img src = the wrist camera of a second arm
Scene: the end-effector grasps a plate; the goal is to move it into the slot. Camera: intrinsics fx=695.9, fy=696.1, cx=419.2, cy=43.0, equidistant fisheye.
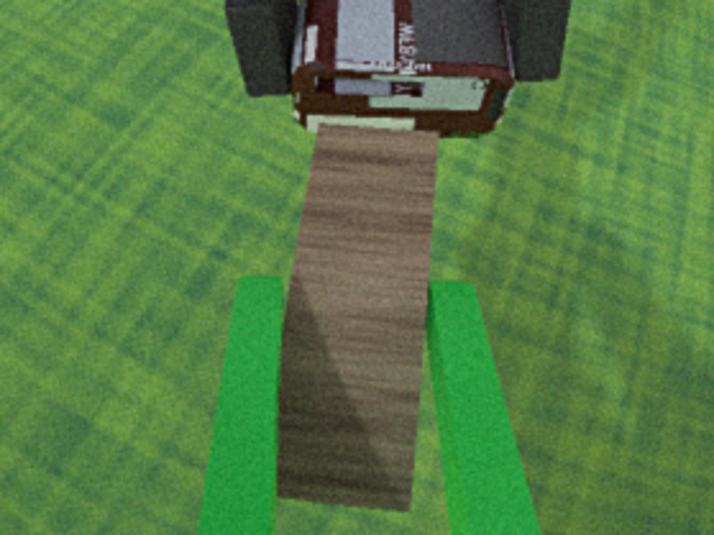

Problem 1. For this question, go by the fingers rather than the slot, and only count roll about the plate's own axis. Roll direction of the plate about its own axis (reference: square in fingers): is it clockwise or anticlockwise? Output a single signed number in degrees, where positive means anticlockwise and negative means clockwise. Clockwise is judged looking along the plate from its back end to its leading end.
7
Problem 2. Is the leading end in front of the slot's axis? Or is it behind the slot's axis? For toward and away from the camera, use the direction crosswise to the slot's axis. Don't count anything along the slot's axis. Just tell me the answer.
in front
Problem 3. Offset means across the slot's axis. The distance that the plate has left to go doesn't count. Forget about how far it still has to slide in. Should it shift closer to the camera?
No
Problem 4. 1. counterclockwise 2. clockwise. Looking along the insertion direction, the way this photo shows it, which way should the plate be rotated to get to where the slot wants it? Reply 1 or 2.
2
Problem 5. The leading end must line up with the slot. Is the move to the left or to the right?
left
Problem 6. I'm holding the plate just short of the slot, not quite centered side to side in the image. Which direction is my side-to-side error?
Rightward.
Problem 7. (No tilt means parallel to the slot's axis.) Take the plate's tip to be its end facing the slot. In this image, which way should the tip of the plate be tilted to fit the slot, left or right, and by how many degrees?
Left, 7 degrees
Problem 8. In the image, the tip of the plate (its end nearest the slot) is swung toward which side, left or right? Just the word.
right
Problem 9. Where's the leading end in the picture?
[378, 134]
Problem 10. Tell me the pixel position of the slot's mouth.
[369, 87]
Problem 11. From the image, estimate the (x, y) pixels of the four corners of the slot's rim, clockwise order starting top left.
[314, 77], [425, 81], [421, 97], [314, 93]
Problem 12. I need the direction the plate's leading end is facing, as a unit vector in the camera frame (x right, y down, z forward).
[0.07, -0.76, 0.65]
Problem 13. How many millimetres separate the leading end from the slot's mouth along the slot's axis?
13.9 mm
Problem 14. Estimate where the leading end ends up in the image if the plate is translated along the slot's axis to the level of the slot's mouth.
[378, 68]
